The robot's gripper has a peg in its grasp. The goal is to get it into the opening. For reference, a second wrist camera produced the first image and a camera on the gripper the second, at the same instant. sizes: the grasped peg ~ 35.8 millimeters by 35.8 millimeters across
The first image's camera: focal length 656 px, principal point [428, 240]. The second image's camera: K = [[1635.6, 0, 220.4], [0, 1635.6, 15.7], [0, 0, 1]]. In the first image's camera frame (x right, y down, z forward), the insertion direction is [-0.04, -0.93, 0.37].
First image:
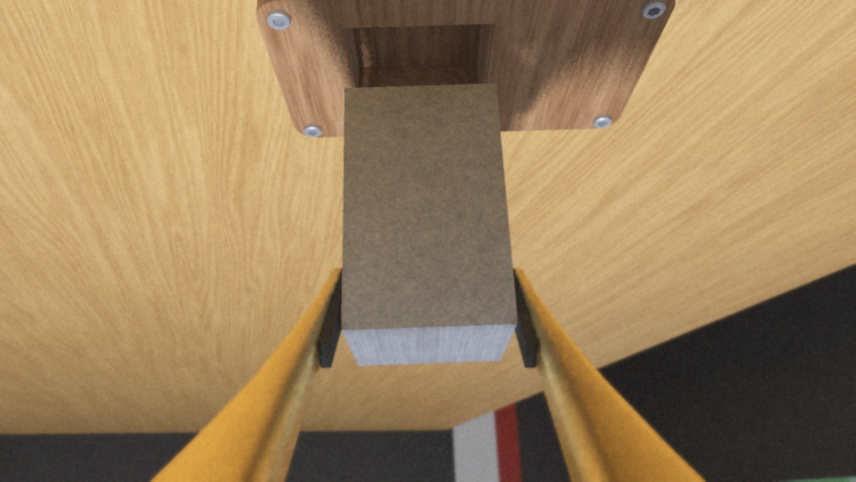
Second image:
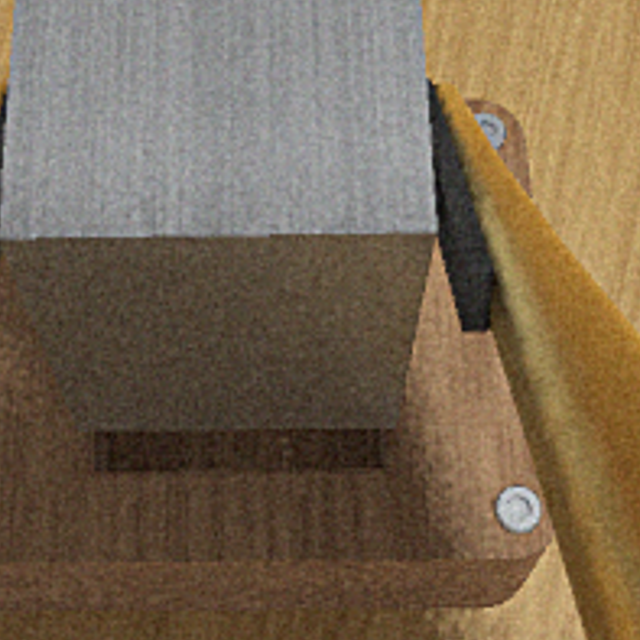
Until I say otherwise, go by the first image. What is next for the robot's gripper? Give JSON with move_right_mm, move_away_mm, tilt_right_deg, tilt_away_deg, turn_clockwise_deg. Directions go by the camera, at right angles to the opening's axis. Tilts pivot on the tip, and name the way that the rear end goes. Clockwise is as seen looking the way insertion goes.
{"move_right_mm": 0.0, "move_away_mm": 0.0, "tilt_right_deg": 0, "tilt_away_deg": 0, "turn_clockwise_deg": 0}
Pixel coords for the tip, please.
[421, 126]
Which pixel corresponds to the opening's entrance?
[419, 73]
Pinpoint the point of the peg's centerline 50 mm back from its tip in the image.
[428, 312]
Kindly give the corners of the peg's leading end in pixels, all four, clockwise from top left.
[344, 88], [496, 83], [484, 158], [359, 162]
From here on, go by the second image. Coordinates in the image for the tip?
[235, 278]
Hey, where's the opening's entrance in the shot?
[239, 324]
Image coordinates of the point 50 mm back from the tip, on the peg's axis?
[220, 85]
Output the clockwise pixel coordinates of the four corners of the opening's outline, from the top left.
[103, 195], [375, 191], [389, 466], [92, 469]
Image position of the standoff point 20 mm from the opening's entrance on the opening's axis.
[235, 268]
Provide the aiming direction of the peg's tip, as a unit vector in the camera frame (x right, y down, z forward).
[0.04, 0.49, 0.87]
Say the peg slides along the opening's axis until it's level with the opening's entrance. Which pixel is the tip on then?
[239, 324]
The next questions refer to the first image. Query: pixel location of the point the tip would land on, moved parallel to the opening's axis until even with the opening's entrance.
[419, 73]
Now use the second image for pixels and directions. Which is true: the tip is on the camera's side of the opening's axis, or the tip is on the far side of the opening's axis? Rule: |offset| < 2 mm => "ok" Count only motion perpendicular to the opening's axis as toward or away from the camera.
ok
